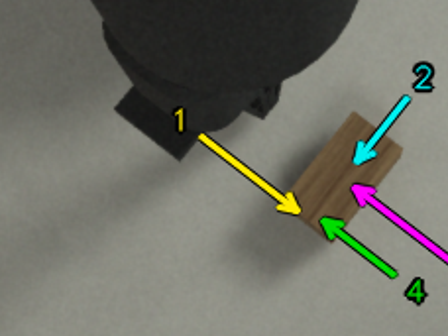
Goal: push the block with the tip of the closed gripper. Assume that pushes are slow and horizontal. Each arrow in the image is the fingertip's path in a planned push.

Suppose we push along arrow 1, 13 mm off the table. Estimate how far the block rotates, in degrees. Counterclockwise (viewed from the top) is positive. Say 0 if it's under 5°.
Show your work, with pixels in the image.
The push goes from (201, 136) to (296, 210).
In the image, it goes mostly right.
The center of mass is at (342, 178).
The push's line passes below the center of mass.
Pushing right, below the center of mass, turns it counterclockwise.
Answer: 17
